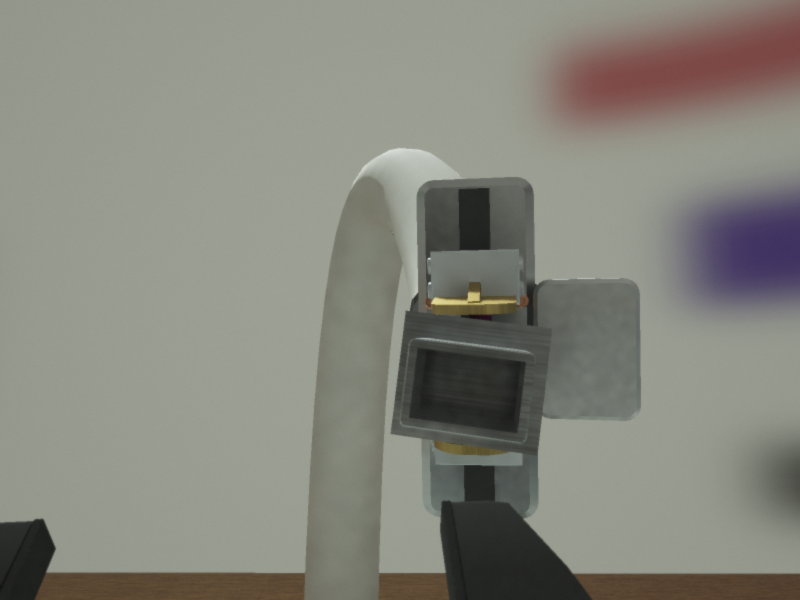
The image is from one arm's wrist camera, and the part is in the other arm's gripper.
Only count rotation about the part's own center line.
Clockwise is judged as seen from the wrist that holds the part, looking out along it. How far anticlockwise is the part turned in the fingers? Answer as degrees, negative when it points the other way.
+7.8
